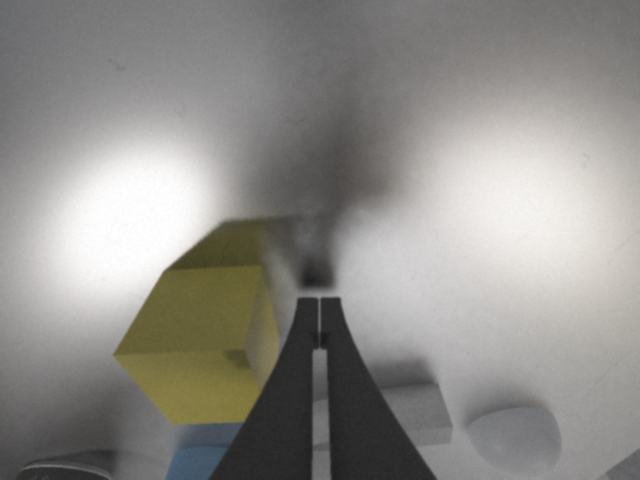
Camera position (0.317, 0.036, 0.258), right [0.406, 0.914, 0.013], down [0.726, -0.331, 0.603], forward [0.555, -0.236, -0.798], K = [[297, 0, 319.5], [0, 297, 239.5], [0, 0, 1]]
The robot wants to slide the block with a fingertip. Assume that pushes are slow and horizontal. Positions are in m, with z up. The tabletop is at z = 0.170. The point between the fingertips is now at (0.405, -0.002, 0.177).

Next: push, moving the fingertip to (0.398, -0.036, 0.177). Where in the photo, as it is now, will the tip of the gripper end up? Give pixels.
(239, 318)

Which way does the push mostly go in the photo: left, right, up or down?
left

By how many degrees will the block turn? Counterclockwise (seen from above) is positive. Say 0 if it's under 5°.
0

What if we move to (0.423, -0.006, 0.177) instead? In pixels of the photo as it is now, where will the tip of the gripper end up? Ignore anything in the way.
(327, 332)

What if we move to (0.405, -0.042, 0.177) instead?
(237, 330)

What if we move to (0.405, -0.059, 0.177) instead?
(205, 340)

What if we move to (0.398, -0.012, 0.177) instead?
(289, 303)

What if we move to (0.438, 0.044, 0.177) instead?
(445, 322)
